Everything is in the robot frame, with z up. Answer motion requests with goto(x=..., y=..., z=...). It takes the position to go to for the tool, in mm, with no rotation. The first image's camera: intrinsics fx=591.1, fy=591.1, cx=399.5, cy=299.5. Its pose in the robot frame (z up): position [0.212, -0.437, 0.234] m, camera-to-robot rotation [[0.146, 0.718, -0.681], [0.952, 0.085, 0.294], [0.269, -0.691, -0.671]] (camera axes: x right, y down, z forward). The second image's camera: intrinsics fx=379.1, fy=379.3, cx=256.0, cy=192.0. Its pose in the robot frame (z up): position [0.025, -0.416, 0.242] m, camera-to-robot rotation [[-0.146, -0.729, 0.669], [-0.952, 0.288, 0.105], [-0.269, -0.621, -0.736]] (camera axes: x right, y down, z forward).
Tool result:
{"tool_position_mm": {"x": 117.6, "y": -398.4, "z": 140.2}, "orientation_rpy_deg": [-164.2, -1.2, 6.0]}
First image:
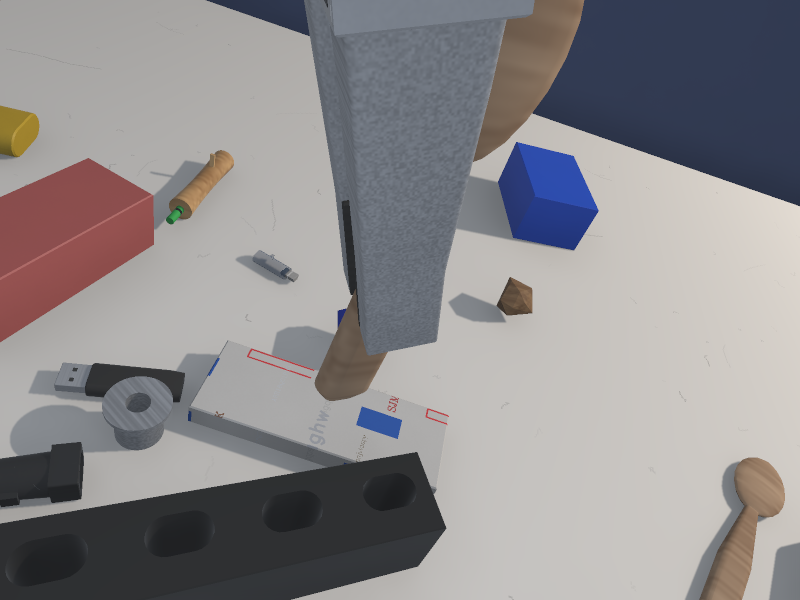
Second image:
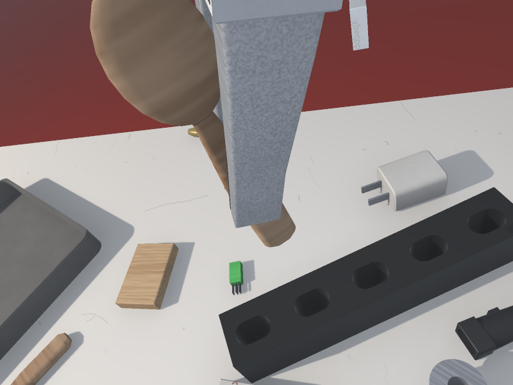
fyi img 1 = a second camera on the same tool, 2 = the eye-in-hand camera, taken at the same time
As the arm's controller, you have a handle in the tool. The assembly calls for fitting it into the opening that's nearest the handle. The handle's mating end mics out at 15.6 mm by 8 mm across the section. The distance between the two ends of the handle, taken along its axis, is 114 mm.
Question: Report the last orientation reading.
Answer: [-164.2, -1.2, 6.0]

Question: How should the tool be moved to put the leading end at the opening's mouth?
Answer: goto(x=117.9, y=-400.2, z=70.7)
